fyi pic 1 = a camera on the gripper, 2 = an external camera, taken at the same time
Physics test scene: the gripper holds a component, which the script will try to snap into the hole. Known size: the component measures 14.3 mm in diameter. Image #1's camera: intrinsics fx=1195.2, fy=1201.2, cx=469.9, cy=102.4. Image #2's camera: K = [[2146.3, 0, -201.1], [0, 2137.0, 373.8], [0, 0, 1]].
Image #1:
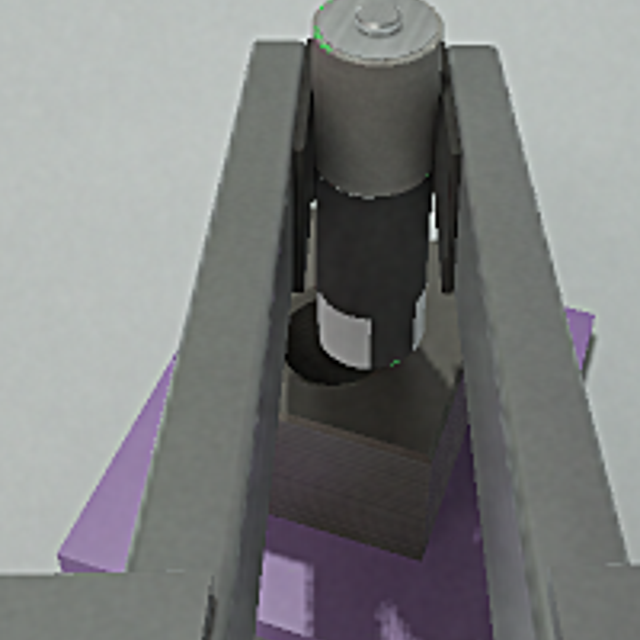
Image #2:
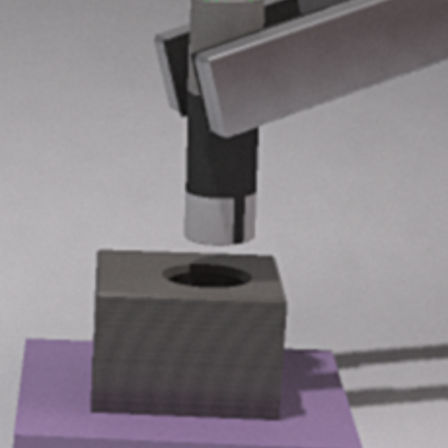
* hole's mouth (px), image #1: (335, 333)
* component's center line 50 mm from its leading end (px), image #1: (377, 22)
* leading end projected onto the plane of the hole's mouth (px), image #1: (369, 358)
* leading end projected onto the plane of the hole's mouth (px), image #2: (217, 268)
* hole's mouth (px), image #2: (206, 275)
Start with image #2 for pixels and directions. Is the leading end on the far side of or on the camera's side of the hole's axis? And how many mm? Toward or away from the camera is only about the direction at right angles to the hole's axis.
far side, 6.0 mm
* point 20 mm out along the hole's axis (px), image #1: (335, 235)
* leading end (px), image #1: (370, 327)
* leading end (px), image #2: (219, 237)
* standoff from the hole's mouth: 6.6 mm
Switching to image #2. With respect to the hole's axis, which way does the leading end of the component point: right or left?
right
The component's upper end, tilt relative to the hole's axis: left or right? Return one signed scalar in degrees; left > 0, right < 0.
+1.6
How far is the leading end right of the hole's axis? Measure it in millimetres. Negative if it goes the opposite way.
+2.0
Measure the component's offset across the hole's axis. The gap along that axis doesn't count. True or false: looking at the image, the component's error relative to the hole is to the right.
True
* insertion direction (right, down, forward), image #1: [-0.08, 0.75, 0.65]
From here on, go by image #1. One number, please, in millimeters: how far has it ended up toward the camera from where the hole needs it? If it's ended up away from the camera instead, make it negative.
+4.2 mm
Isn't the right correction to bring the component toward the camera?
No
